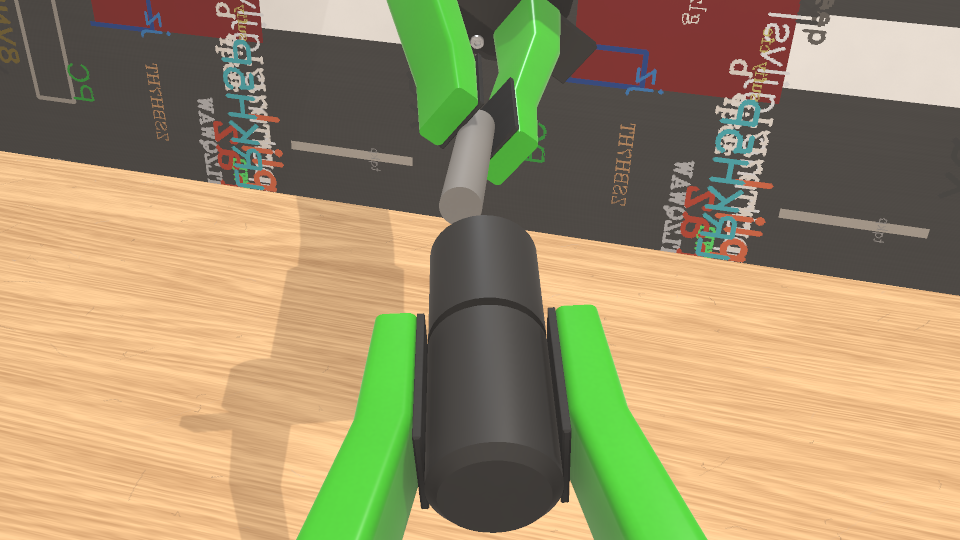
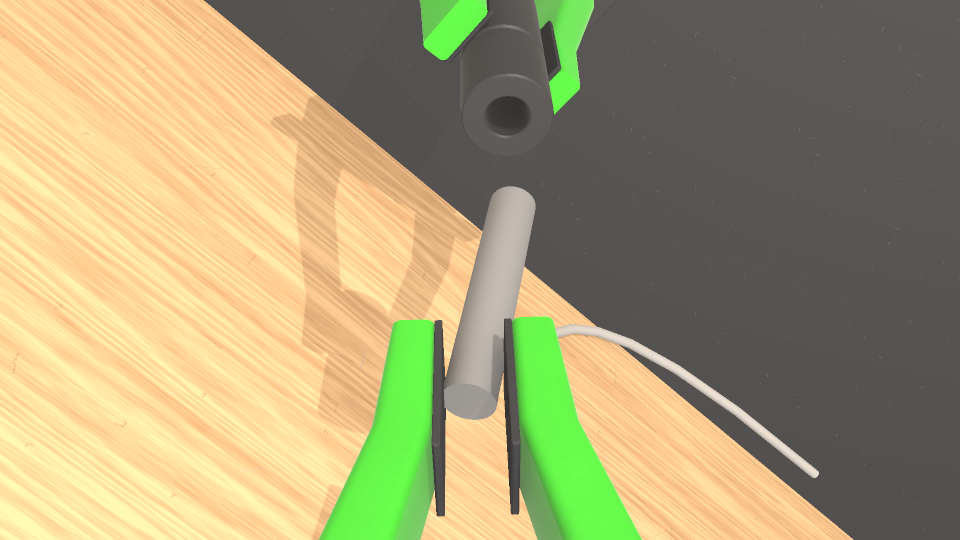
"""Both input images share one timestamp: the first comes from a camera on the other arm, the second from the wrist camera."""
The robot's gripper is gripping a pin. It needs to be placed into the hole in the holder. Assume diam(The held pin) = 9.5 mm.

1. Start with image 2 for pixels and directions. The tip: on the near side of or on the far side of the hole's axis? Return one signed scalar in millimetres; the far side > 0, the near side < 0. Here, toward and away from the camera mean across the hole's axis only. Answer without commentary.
6.8

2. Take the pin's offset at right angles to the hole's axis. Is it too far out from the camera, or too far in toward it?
Too far out from the camera, 6.8 mm.

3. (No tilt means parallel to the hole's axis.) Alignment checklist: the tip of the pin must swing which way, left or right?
left

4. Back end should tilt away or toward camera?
toward

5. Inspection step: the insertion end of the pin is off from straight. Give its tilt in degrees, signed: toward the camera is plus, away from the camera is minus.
4°
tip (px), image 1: (460, 206)
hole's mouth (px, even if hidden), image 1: (483, 257)
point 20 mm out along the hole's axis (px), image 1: (480, 198)
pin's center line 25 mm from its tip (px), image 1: (469, 164)
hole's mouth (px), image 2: (507, 117)
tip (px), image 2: (512, 204)
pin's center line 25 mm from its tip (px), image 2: (494, 288)
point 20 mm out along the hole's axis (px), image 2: (511, 164)
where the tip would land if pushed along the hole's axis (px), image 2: (507, 143)
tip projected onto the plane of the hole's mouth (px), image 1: (461, 278)
